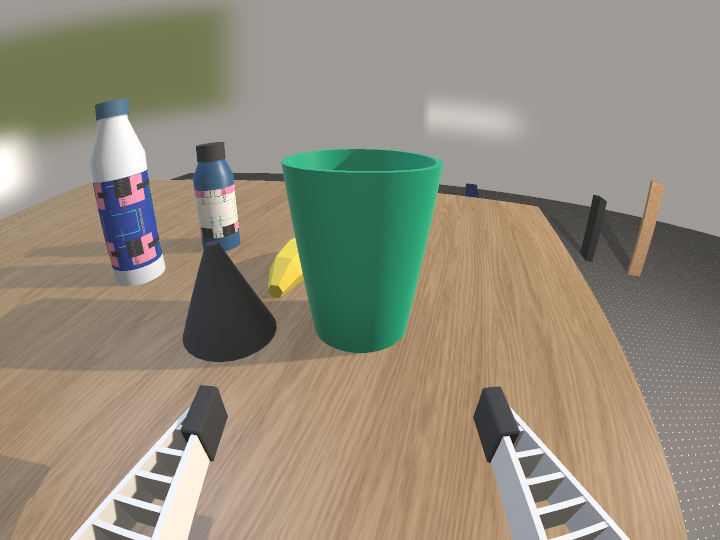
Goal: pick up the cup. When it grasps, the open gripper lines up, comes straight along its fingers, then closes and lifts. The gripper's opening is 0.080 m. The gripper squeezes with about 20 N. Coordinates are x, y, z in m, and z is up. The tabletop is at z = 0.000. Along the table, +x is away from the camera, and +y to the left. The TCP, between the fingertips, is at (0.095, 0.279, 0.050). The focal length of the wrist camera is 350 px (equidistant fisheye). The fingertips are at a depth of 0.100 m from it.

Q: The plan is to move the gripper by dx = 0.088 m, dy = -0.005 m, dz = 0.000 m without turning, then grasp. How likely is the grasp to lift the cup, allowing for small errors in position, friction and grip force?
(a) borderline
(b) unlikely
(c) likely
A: b

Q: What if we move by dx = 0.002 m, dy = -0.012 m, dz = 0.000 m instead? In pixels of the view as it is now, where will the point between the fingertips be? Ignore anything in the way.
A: (389, 403)

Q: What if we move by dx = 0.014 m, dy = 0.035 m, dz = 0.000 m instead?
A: (250, 372)

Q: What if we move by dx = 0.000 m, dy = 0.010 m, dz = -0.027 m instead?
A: (323, 455)

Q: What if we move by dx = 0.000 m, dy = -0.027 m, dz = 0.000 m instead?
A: (437, 406)
